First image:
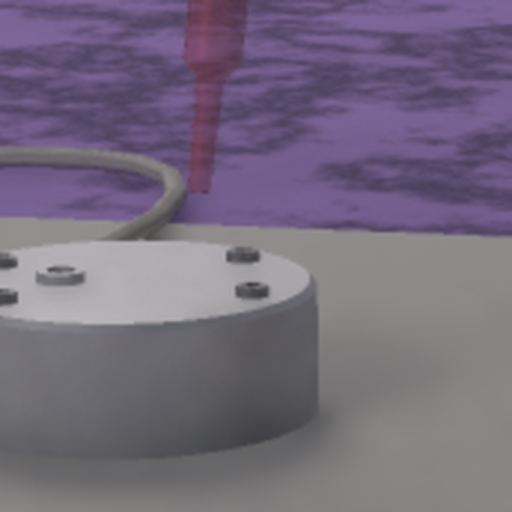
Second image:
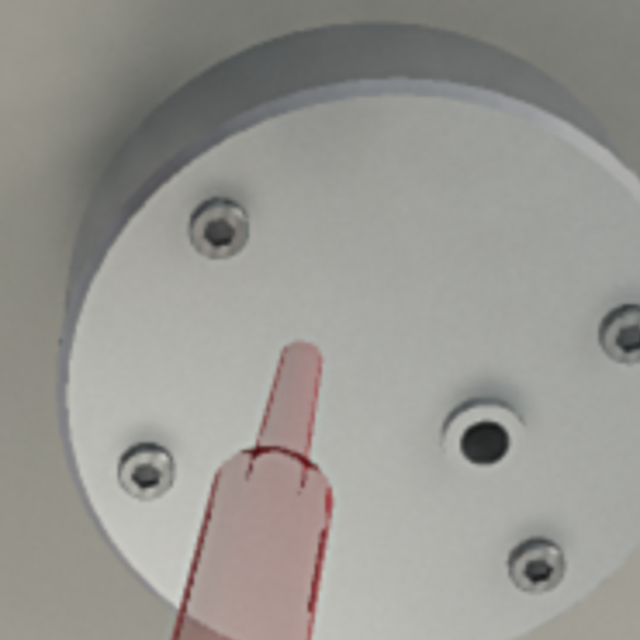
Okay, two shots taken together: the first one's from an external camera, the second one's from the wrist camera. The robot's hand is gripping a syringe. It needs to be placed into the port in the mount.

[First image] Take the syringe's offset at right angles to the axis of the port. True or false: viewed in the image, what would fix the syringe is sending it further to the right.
False
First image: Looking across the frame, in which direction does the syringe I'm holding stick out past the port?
To the right.
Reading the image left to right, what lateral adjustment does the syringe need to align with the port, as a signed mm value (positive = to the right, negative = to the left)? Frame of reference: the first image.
-22.6 mm
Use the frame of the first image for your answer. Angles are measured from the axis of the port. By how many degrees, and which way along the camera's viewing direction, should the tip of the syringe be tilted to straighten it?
9° away from the camera
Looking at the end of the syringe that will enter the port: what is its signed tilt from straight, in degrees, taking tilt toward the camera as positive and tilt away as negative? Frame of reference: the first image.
9°
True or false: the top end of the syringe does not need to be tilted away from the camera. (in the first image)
True
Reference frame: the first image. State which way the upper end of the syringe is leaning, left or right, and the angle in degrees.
Right, 7 degrees
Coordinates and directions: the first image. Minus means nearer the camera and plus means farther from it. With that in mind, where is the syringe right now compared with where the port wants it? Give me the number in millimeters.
-9.2 mm
